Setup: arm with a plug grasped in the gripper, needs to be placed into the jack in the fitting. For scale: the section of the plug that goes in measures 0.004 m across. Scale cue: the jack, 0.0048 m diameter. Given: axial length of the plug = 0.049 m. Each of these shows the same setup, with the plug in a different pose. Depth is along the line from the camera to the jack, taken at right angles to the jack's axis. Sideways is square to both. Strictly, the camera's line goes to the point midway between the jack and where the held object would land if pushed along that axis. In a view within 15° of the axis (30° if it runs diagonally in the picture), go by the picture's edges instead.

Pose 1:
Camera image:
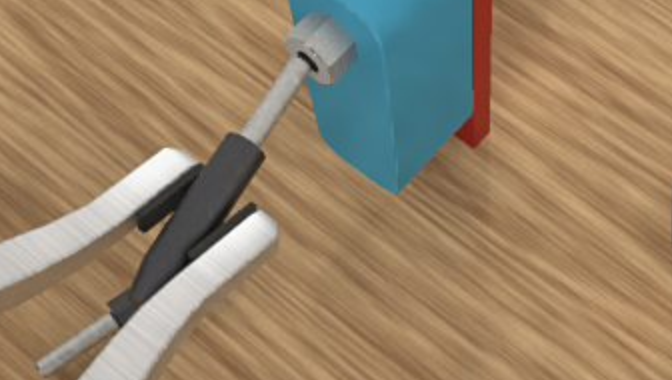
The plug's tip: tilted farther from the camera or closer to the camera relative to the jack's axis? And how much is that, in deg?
5 degrees farther
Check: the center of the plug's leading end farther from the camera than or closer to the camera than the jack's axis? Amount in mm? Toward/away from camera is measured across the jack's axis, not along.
1.0 mm closer
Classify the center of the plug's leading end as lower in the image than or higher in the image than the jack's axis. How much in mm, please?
0.6 mm higher
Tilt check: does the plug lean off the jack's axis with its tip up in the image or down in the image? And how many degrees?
10 degrees up
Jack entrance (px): (308,61)
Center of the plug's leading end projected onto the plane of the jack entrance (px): (307,57)
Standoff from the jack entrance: 1.1 mm

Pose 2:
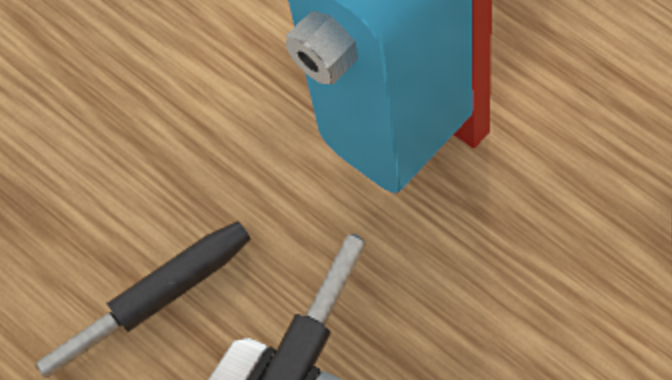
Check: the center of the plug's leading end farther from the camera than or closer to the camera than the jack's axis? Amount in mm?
20.5 mm farther
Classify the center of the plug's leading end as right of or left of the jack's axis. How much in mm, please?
27.3 mm right
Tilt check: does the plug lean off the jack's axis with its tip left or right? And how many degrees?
15 degrees left
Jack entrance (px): (308,61)
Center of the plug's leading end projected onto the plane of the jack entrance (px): (395,197)
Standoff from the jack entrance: 10.6 mm

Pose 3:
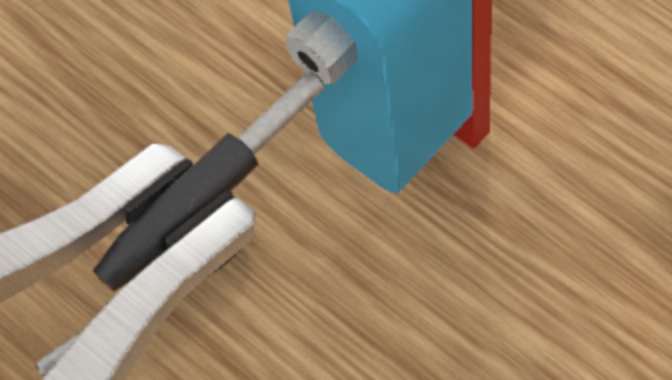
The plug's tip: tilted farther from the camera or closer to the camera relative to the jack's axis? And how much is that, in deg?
1 degree closer
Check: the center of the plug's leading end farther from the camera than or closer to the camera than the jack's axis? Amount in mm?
2.3 mm farther
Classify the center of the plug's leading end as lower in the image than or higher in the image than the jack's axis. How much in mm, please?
3.1 mm lower
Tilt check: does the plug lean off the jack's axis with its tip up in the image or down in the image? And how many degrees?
2 degrees down
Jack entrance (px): (308,61)
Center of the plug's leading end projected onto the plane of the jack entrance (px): (318,78)
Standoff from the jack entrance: 0.2 mm

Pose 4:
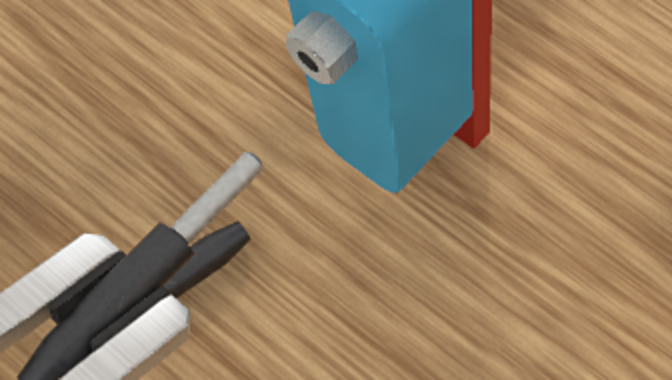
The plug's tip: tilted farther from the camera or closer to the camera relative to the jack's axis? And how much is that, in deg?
0 degrees
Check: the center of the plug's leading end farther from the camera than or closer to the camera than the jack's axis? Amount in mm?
6.2 mm closer
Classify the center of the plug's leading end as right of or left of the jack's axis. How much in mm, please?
5.1 mm right
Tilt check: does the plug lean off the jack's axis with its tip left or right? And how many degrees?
0 degrees
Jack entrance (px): (308,61)
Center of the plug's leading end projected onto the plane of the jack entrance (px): (339,74)
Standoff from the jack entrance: 19.9 mm

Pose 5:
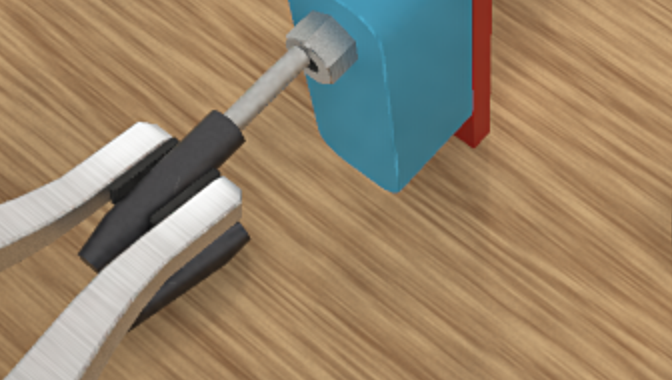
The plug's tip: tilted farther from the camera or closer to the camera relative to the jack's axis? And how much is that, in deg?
0 degrees
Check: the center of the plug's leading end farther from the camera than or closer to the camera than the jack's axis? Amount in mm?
2.7 mm closer
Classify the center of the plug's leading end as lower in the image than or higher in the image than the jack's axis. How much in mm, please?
1.6 mm higher
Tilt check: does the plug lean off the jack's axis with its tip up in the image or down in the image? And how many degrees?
0 degrees
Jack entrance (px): (308,61)
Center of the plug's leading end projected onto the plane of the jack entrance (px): (305,50)
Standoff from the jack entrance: 0.4 mm

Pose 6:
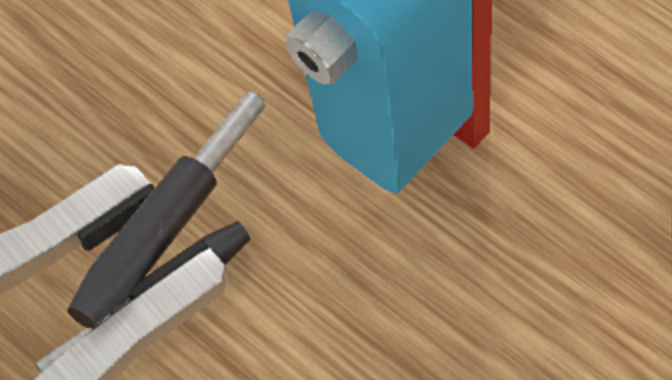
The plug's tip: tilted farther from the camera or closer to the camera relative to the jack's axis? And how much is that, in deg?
15 degrees farther
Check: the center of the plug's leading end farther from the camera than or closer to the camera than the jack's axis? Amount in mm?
4.5 mm farther
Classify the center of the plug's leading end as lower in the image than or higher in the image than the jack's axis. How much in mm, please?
1.6 mm higher
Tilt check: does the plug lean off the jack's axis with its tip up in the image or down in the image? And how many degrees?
6 degrees up
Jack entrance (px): (308,61)
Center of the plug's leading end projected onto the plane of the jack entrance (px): (295,60)
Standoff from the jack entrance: 9.6 mm
